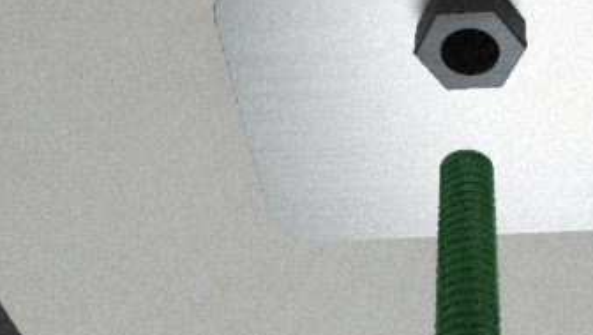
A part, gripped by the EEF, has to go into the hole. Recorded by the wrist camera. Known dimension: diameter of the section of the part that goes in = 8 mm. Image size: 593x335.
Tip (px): (466, 167)
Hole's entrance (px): (469, 52)
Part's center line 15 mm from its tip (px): (467, 252)
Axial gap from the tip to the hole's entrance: 2.16 cm
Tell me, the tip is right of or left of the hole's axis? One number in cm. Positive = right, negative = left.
0.00
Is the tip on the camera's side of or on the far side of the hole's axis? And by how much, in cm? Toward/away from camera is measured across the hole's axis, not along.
0.37 cm to the far side
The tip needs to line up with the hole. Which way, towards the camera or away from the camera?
Towards
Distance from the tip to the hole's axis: 0.37 cm
